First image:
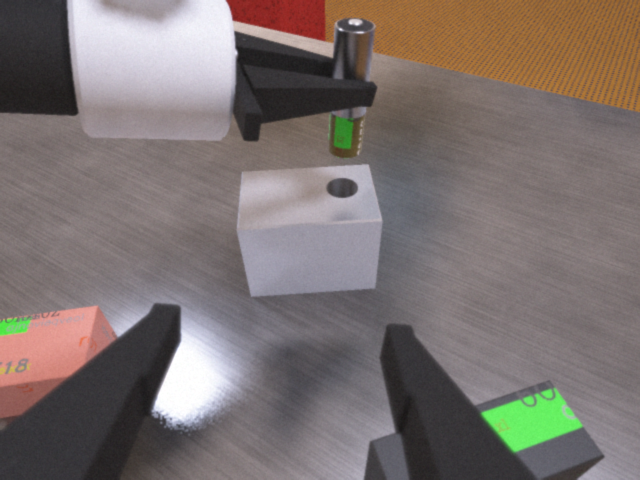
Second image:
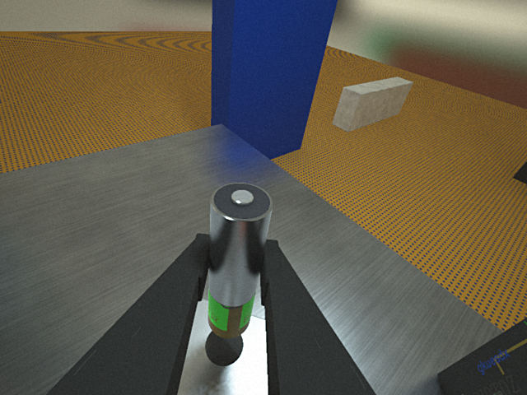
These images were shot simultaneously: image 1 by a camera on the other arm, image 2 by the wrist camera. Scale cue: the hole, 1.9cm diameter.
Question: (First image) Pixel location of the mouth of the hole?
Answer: (342, 187)
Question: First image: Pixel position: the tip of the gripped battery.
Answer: (344, 149)
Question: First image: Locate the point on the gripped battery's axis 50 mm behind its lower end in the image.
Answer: (352, 58)
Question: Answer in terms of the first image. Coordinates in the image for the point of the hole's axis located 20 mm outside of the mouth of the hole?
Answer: (342, 159)
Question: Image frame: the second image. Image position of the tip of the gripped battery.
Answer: (229, 317)
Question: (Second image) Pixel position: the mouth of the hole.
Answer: (224, 344)
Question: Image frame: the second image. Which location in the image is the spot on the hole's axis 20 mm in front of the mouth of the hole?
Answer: (226, 326)
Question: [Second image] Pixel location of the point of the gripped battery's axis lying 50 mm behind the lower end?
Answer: (238, 235)
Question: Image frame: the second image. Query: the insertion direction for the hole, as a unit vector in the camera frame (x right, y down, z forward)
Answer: [-0.12, 0.77, 0.63]
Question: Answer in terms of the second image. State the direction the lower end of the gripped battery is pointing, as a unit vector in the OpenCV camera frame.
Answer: [-0.12, 0.80, 0.58]
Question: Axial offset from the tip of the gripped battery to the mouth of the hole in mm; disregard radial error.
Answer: 27 mm
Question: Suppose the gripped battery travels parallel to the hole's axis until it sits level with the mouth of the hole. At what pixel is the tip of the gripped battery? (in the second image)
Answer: (226, 343)
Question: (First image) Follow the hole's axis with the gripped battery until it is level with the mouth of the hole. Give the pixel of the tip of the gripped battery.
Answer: (343, 188)
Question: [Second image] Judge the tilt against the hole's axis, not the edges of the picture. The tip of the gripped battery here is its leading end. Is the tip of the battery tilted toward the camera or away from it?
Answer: toward
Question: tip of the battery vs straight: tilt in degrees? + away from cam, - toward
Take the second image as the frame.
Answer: -3°
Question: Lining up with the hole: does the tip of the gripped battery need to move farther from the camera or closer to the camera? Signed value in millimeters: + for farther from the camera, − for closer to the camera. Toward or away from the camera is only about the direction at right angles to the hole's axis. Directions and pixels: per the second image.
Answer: -1
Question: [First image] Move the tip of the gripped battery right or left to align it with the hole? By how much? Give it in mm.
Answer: left, 1 mm
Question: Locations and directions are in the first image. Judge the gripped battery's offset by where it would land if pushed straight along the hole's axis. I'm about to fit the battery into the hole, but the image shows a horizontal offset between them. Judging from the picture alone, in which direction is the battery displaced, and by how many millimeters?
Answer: Right, 1 mm.
